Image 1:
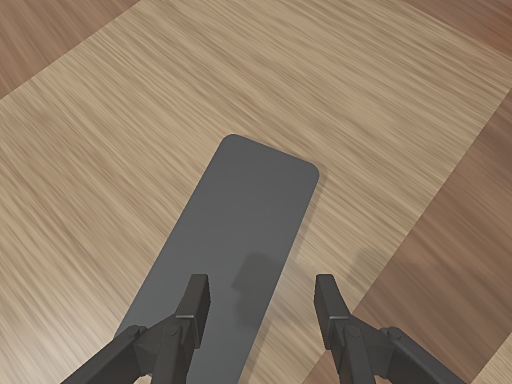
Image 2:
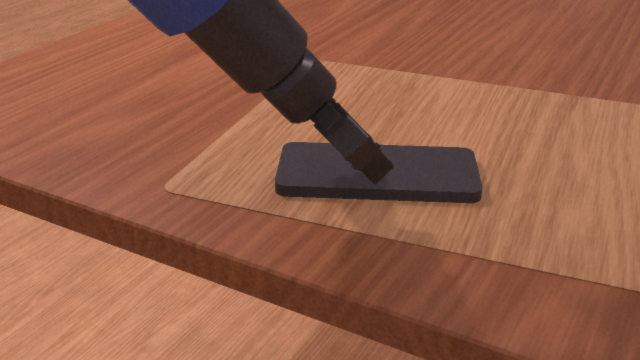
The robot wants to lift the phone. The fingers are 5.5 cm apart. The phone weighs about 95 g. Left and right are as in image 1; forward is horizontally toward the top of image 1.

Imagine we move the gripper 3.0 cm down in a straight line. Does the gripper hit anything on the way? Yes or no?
Yes
